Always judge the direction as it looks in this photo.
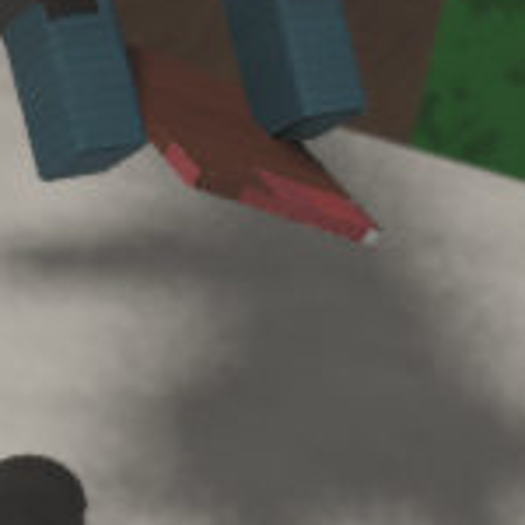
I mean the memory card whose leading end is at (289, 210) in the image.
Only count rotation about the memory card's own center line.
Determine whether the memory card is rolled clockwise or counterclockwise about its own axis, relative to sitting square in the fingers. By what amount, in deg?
Clockwise, 28°
